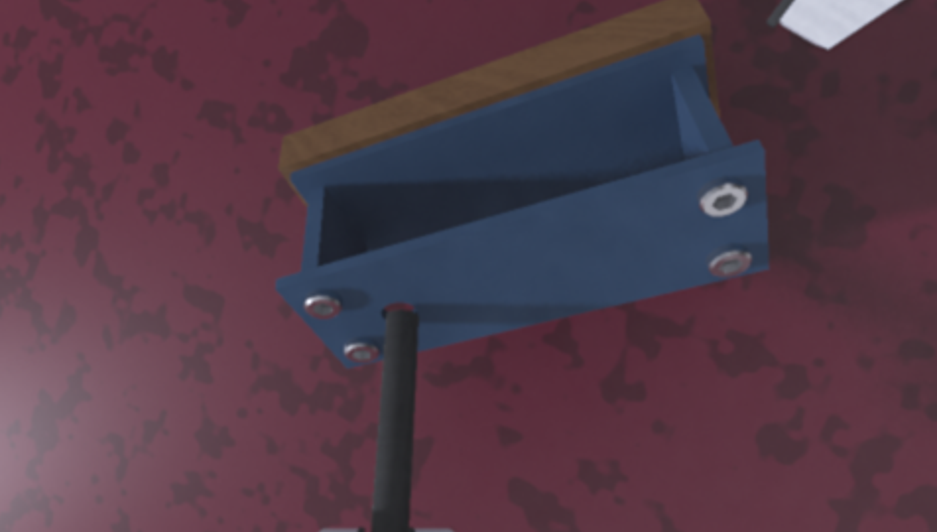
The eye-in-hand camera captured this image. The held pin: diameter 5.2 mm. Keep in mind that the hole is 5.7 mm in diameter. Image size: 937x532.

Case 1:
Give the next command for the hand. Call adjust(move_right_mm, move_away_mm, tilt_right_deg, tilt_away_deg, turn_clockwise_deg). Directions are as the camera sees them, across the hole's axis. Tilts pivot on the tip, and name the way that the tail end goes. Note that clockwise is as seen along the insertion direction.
adjust(-0.6, -0.1, 4, -11, 0)

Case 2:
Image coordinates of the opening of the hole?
[399, 313]

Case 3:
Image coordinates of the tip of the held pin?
[402, 316]

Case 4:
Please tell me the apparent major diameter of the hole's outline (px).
36 px

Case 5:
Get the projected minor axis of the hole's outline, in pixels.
21 px

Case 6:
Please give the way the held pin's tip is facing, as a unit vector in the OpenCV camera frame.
[0.07, -0.85, 0.52]

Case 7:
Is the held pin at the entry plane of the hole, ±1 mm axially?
yes

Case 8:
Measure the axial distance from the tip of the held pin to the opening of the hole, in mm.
0.7 mm

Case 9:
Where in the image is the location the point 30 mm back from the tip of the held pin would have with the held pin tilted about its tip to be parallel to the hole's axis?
[406, 507]

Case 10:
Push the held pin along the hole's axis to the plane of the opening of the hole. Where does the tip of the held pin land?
[402, 313]

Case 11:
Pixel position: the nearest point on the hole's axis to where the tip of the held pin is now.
[399, 316]
